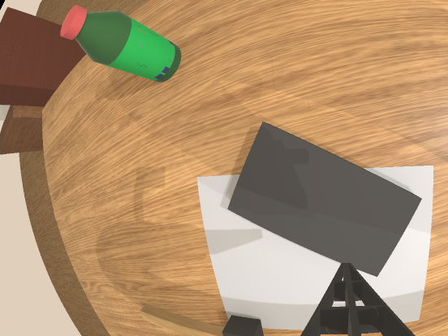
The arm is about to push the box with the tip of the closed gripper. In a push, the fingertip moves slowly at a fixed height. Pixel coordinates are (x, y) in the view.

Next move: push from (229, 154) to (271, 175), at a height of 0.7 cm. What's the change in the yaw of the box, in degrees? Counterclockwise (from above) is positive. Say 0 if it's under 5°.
0
